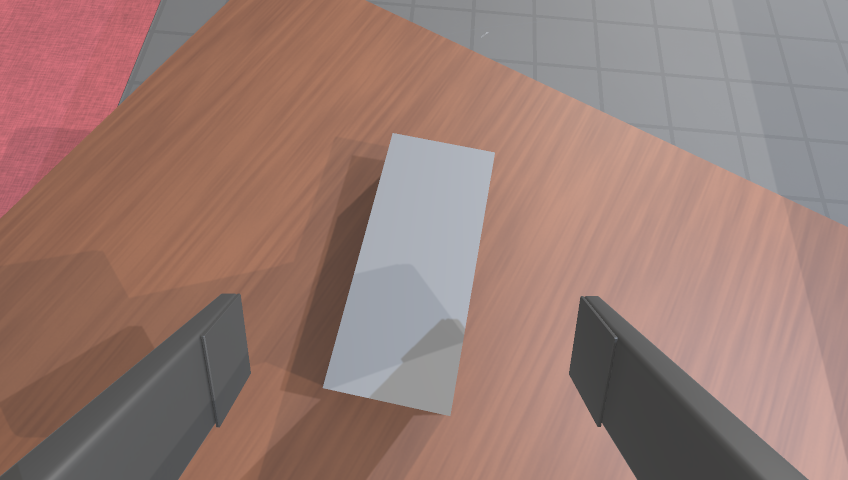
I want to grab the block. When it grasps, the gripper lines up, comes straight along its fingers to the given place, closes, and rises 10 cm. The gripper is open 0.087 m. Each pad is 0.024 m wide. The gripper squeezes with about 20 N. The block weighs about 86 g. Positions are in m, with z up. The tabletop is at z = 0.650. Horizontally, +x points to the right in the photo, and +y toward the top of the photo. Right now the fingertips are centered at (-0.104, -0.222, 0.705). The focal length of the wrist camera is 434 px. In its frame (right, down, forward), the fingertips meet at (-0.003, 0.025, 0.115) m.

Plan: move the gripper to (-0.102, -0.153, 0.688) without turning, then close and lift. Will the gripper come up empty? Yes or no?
Yes
